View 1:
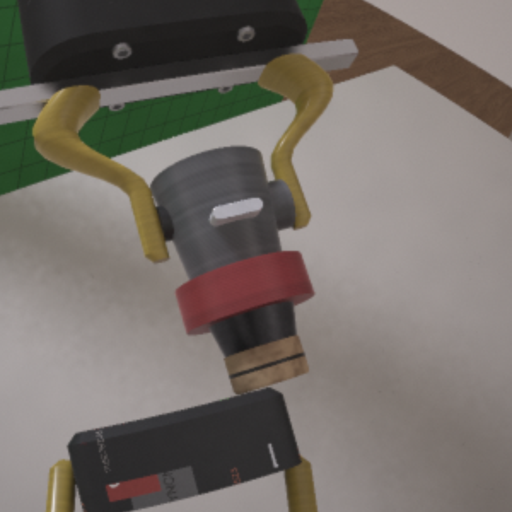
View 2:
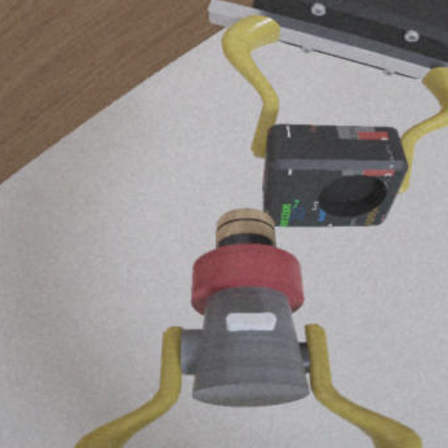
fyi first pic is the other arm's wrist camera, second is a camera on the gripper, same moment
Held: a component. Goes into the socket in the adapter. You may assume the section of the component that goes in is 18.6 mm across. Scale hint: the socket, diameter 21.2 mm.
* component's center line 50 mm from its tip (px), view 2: (250, 378)
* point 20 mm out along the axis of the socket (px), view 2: (362, 254)
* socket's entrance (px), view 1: (143, 419)
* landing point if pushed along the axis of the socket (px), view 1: (273, 385)
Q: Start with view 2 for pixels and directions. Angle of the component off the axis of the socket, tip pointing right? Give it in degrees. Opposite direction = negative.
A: -2
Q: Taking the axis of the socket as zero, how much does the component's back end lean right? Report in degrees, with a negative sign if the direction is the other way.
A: 2
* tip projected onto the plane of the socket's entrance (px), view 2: (245, 223)
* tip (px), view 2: (245, 224)
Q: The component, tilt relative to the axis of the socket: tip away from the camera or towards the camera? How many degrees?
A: 0°
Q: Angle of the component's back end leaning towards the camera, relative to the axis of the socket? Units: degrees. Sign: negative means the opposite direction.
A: 0
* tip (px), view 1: (272, 383)
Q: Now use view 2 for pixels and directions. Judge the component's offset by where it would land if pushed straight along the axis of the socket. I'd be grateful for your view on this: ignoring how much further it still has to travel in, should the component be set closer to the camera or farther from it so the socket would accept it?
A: closer
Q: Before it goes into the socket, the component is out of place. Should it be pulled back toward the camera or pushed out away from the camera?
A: Pulled back
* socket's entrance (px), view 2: (352, 197)
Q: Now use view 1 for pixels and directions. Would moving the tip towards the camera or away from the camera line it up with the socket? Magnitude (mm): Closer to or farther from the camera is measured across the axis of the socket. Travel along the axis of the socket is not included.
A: towards, 19 mm
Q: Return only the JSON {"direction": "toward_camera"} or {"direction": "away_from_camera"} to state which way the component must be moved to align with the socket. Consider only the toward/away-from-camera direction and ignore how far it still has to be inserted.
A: {"direction": "toward_camera"}
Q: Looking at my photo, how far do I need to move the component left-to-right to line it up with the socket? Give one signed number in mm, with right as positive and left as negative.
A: -29 mm
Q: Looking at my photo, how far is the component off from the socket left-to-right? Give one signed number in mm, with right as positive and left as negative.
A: +29 mm
